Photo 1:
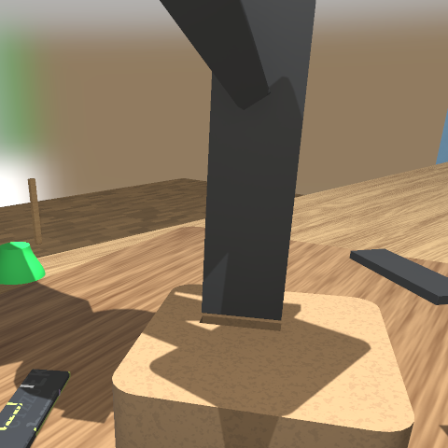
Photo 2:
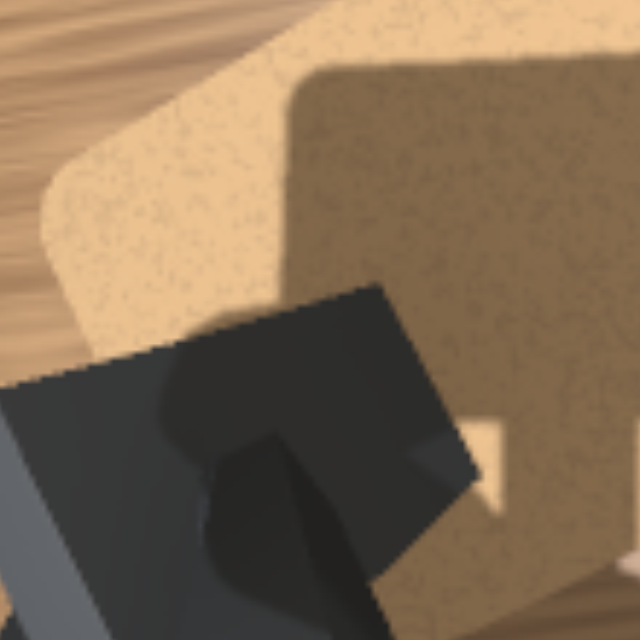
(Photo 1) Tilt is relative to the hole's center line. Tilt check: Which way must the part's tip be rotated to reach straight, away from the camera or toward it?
The tip must be rotated 2.9° away from the camera.

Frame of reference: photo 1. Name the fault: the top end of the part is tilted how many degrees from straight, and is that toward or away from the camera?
2.9 degrees away from the camera

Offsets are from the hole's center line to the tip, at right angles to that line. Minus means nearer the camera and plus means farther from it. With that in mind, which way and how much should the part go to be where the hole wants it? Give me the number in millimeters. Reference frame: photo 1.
+1.4 mm

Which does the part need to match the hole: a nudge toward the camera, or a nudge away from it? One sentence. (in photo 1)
It needs a nudge away from the camera.
